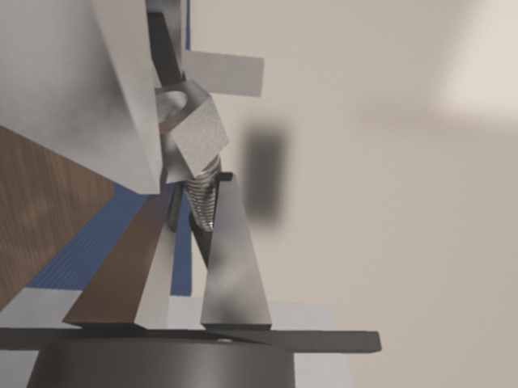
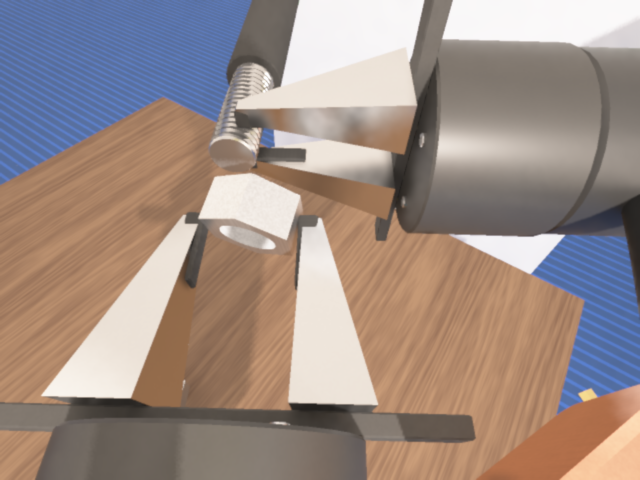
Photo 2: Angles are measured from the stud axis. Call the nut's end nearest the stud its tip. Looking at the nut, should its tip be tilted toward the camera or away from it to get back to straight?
away

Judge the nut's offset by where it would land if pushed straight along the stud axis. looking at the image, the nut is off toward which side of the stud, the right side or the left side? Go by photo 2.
the right side

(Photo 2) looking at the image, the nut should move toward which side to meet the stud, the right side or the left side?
the left side

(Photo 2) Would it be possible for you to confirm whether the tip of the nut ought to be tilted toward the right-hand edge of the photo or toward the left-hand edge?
It ought to be tilted toward the left-hand edge.

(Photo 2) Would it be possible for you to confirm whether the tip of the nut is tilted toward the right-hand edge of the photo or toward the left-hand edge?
It is tilted toward the right-hand edge.

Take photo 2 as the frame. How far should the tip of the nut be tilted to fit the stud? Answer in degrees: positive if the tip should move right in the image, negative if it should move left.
-6°
